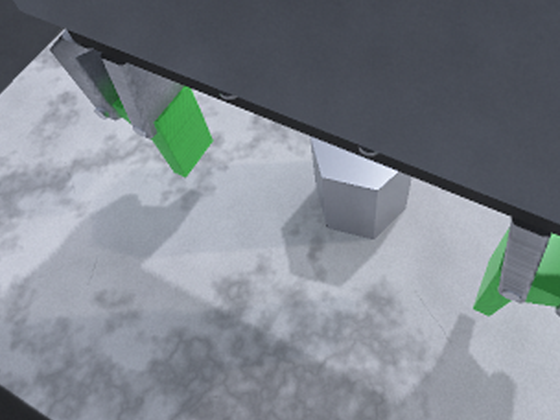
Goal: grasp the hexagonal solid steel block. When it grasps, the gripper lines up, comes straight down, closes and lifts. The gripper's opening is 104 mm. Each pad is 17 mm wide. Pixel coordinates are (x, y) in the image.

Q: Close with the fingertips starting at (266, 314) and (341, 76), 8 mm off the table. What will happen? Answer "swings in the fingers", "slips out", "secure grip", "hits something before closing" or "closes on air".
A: slips out
